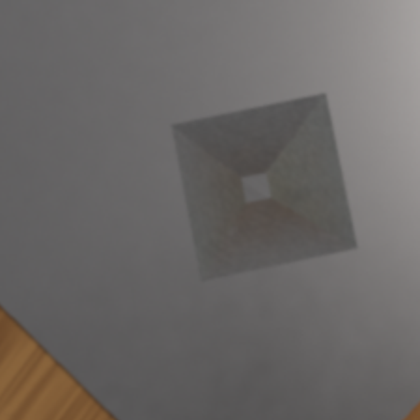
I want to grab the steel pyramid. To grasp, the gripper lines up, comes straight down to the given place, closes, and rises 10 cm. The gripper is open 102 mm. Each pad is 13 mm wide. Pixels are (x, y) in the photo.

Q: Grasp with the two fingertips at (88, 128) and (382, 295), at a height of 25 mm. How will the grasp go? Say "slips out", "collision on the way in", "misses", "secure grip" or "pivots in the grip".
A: misses
